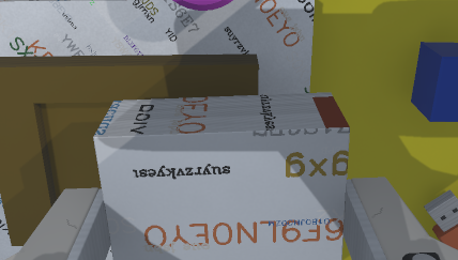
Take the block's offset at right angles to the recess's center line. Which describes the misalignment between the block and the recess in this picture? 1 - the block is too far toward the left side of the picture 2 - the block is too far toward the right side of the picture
2
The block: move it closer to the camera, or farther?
Farther
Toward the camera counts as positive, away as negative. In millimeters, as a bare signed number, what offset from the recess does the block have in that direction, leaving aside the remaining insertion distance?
15
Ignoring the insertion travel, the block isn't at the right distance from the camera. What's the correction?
Move it farther from the camera.
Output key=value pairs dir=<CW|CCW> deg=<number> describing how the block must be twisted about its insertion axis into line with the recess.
dir=CW deg=2
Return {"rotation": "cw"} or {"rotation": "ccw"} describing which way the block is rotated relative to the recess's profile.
{"rotation": "ccw"}
